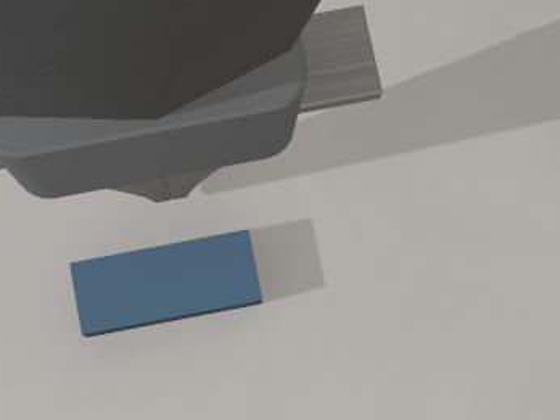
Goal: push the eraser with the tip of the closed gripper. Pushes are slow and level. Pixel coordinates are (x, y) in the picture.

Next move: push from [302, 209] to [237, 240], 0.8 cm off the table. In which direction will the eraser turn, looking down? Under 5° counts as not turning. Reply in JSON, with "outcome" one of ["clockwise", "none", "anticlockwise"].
{"outcome": "none"}
